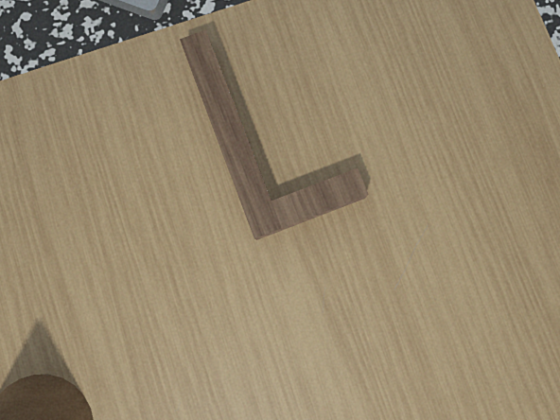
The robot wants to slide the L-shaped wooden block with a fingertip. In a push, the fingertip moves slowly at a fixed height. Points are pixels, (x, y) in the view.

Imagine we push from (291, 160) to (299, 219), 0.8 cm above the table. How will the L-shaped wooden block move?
It slides, and turns clockwise by about 10° (seen from above).
